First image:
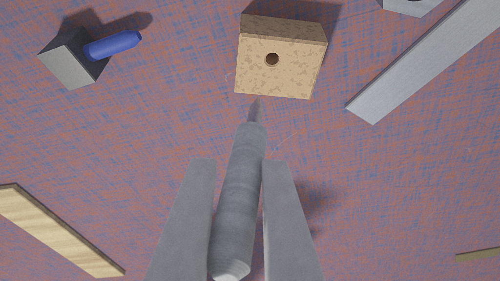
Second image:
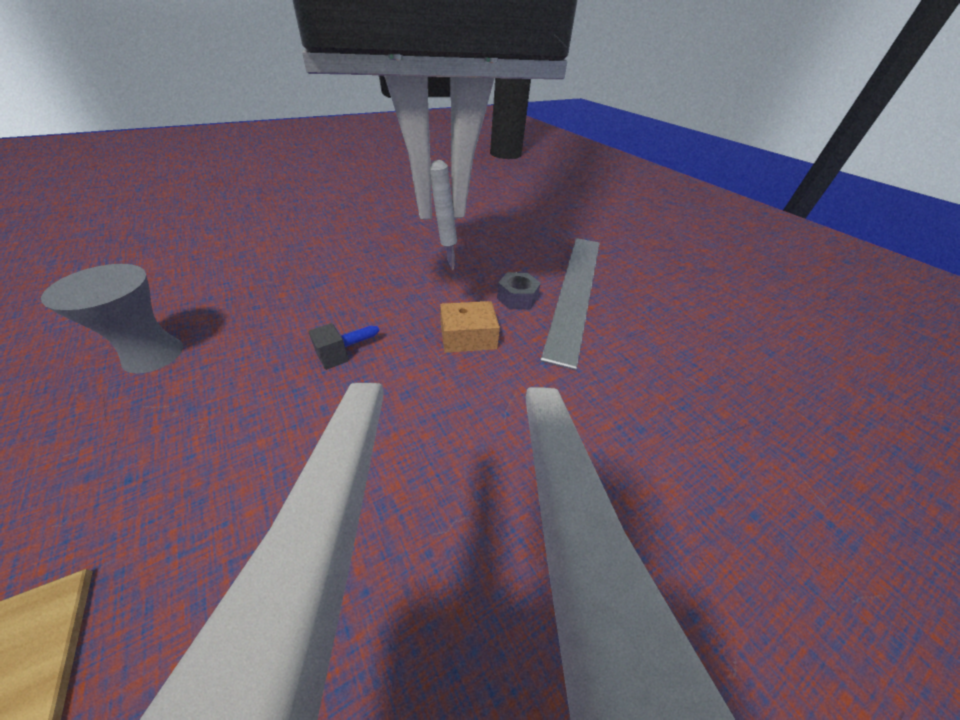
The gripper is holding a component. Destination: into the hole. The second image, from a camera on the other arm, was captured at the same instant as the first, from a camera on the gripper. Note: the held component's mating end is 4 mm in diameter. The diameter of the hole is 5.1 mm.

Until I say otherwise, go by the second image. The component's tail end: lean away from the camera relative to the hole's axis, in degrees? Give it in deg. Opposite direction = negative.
-0.8
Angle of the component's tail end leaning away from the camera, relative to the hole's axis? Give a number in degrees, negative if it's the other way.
-0.8
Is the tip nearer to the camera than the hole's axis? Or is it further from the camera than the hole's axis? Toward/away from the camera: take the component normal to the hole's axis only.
further
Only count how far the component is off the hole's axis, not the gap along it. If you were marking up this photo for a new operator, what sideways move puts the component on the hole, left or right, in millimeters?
Right, 6.3 mm
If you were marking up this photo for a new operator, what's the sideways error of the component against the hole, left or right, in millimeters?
Left, 6.3 mm
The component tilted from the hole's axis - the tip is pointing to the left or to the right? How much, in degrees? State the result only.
7.5° right
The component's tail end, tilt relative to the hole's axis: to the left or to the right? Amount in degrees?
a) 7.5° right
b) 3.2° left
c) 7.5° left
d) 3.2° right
c
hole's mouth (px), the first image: [272, 59]
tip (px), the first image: [258, 97]
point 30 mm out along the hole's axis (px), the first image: [278, 110]
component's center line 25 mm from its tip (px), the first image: [247, 156]
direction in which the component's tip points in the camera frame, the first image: [0.12, -0.69, 0.72]
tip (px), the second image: [452, 270]
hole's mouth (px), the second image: [463, 310]
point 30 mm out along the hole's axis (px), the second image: [464, 265]
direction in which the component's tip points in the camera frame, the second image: [0.09, 0.69, 0.72]
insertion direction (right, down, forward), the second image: [-0.04, 0.70, 0.71]
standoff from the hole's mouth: 26.4 mm
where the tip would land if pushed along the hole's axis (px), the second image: [452, 309]
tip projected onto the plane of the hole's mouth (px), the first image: [256, 54]
